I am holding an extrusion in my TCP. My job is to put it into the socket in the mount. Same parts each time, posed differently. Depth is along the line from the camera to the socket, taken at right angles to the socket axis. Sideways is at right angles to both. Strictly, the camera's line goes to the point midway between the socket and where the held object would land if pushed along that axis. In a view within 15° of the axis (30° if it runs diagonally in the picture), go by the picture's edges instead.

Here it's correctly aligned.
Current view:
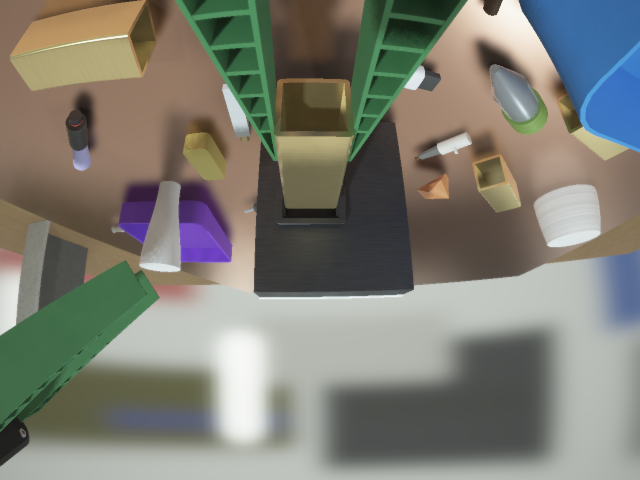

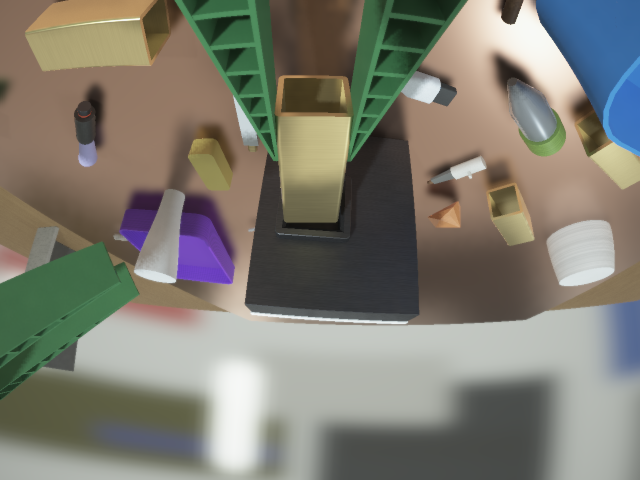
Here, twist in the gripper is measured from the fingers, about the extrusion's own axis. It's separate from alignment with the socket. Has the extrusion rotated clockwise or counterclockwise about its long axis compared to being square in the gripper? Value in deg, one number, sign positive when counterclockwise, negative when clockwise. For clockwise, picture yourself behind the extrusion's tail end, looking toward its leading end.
0
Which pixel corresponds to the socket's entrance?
x=314, y=202
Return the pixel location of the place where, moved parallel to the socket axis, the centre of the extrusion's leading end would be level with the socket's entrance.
x=310, y=202

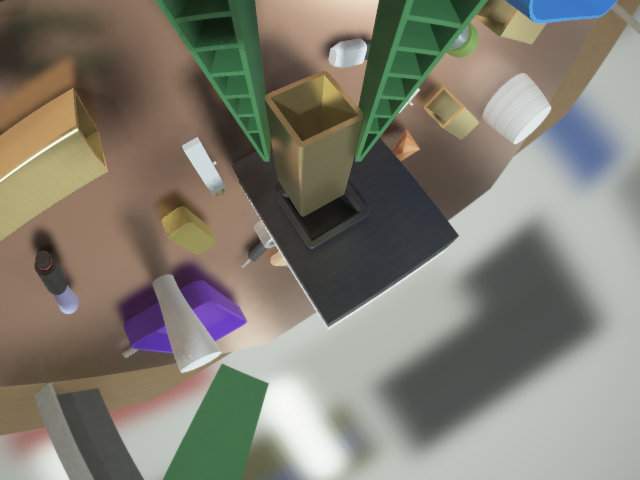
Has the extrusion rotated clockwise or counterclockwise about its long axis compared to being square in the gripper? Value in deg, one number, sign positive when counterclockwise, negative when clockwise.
31
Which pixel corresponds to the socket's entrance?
x=321, y=202
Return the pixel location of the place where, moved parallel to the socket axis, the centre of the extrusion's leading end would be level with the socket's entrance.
x=311, y=188

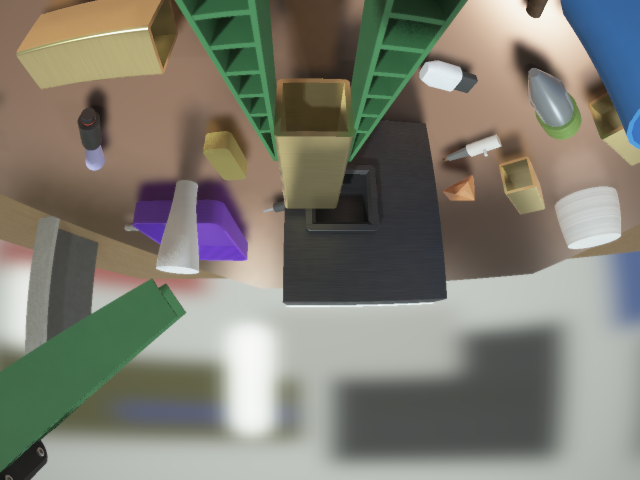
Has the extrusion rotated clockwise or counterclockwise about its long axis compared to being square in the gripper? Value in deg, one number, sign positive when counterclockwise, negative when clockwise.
0
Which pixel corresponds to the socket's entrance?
x=342, y=195
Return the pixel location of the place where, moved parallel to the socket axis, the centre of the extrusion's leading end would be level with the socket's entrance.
x=310, y=185

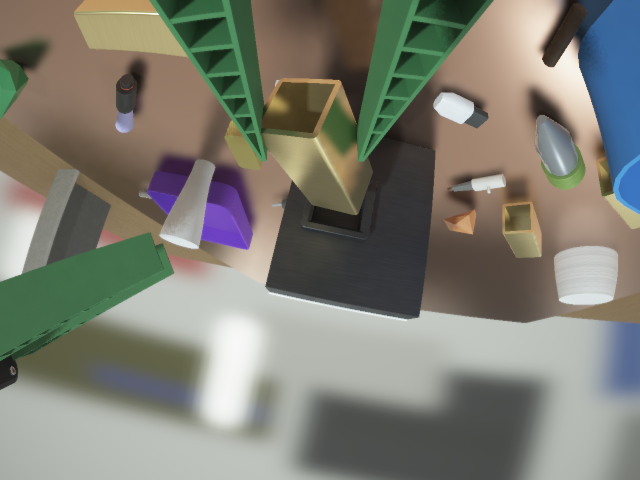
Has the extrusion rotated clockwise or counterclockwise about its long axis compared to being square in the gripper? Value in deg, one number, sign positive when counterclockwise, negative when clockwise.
-23
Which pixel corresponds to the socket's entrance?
x=340, y=201
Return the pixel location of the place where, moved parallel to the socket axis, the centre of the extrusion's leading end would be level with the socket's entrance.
x=339, y=198

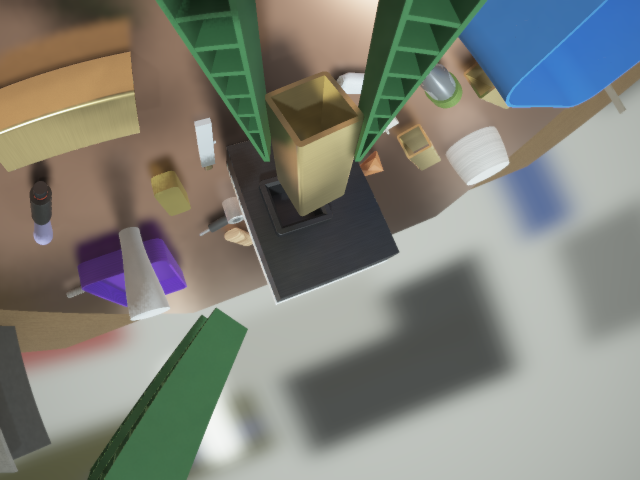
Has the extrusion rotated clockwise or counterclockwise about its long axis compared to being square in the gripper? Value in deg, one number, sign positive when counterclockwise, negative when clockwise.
30
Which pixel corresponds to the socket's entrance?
x=296, y=199
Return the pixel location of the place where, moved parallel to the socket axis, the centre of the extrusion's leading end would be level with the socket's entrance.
x=299, y=209

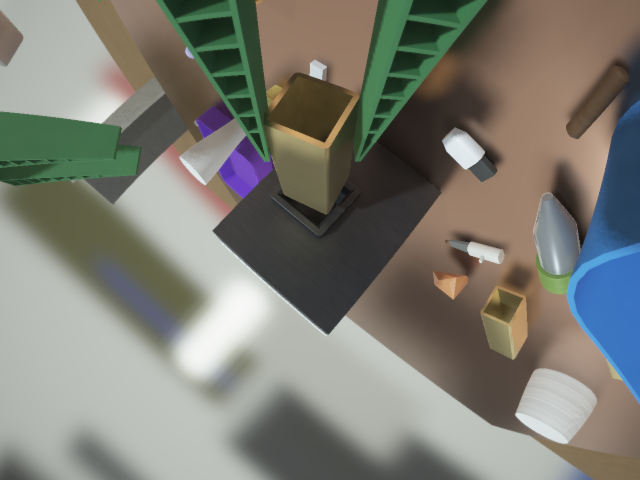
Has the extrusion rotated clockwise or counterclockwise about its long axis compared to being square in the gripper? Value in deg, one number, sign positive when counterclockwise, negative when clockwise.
-28
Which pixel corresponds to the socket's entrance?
x=316, y=191
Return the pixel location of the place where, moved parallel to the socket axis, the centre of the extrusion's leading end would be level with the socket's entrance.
x=315, y=191

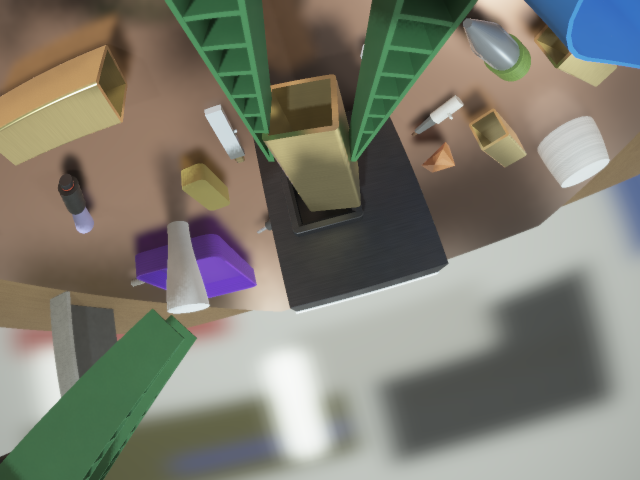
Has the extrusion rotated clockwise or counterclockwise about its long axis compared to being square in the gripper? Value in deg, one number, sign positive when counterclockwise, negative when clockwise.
0
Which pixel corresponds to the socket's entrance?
x=320, y=192
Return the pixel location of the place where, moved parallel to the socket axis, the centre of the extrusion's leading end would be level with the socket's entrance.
x=334, y=189
